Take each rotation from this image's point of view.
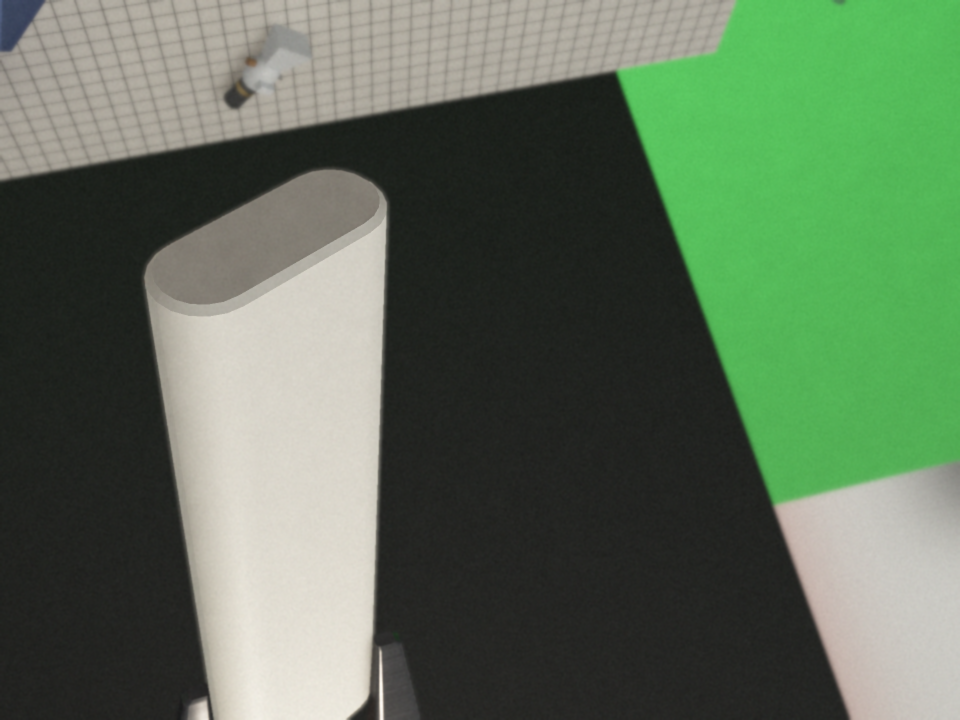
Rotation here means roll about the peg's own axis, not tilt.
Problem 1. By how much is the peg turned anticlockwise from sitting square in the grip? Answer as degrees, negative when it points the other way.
25
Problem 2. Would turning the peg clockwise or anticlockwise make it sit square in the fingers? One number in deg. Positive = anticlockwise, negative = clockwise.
-25
